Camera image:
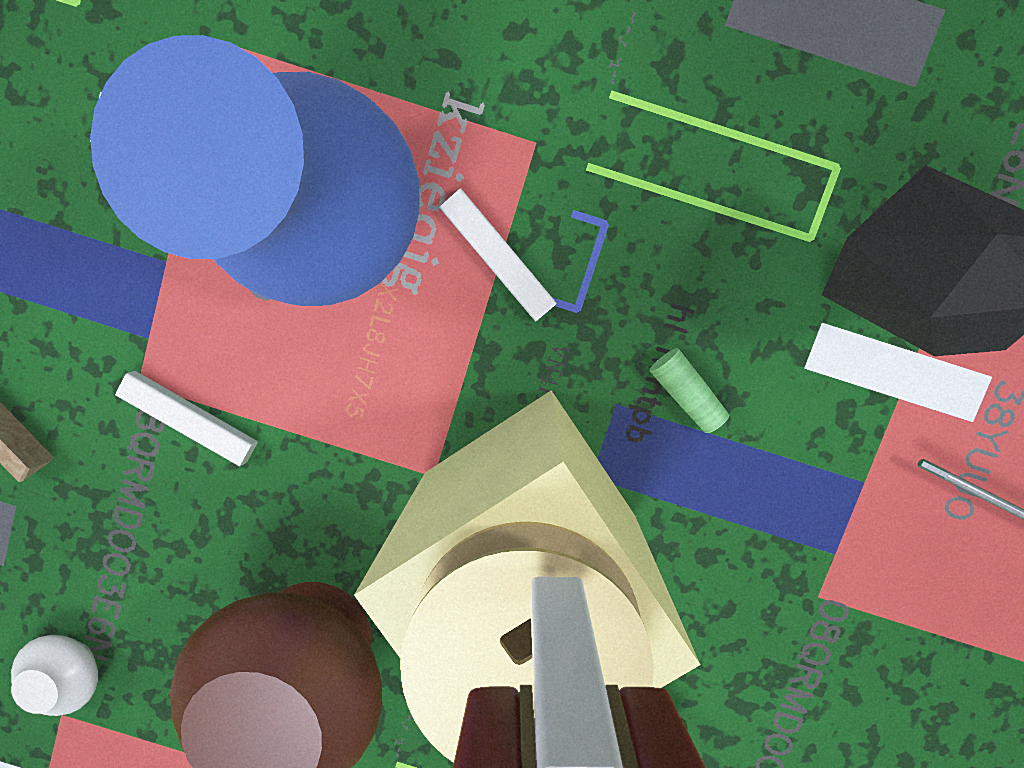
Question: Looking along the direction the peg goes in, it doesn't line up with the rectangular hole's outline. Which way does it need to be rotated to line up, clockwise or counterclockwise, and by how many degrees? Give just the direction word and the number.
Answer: counterclockwise 34
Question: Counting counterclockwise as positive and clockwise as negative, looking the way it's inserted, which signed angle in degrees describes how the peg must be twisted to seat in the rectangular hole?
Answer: 34°
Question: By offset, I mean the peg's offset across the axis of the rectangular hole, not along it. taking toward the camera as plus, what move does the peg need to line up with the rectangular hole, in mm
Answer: -12.8 mm
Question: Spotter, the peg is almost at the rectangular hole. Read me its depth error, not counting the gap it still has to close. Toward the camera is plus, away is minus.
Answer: +12.8 mm
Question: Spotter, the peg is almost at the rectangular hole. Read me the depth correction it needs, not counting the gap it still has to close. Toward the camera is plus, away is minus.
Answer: -12.8 mm
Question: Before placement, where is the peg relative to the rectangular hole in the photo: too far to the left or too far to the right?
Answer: It's too far to the right.
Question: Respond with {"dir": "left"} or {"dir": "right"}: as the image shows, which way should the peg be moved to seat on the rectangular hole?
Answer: {"dir": "left"}
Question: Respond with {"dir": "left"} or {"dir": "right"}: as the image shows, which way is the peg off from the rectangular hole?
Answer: {"dir": "right"}
